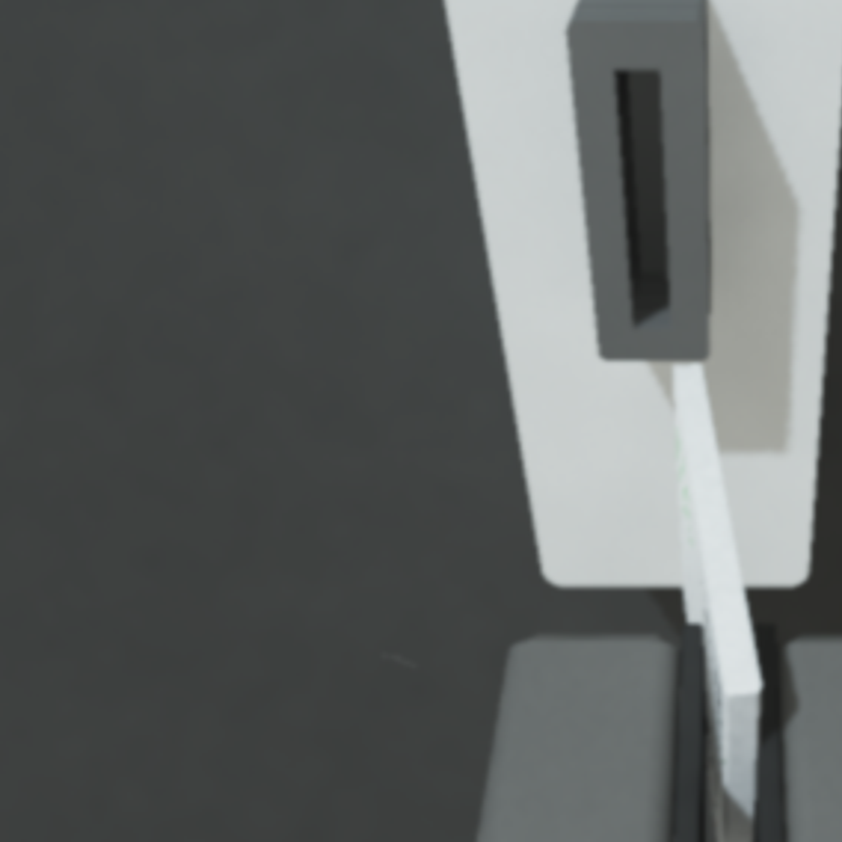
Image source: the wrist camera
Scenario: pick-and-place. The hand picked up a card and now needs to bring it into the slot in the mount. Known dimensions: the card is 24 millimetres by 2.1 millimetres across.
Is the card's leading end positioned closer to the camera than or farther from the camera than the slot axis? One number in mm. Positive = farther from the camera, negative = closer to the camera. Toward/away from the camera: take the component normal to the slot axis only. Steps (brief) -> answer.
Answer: Leading end at (690, 481), slot at (645, 210)
Gap along the axis ≈ 27.4 mm
Pushed straight in, it lands at (698, 318)
Its miss has a component of 101.3 px farther from the camera
Scale that way ≈ 9.09 px/mm
Offset = 101.3 / 9.09 = 11.1 mm
Answer: 11.1

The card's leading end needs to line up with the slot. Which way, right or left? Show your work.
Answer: Leading end at (690, 481), slot at (645, 210)
Gap along the axis ≈ 27.4 mm
Pushed straight in, it lands at (698, 318)
Its miss has a component of 62.7 px right
Scale that way ≈ 9.87 px/mm
Offset = 62.7 / 9.87 = 6.4 mm
Answer: Left

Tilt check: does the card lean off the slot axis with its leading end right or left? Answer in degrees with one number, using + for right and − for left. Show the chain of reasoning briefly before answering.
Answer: Leading end at (690, 481)
30 mm back along its center line: (736, 779)
If it were straight, that would be at (676, 771)
The difference has a component of 61.0 px right
At about 15.32 px/mm, that's 61.0 / 15.32 = 4.0 mm
Its back end leans asin(4.0 / 30) = 8° that way, so its leading end points left
Answer: -8

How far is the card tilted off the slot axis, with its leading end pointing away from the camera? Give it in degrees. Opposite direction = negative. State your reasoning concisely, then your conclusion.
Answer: If it were straight, the card would be seen about 39° from end-on
It's seen about 41° from end-on
Its back end leans 41 - 39 = 2° farther from the camera, so its leading end points closer to the camera
Answer: -2
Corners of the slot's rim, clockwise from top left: (614, 70), (660, 70), (671, 328), (632, 328)
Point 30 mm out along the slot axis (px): (620, 380)
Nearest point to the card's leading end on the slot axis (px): (623, 362)
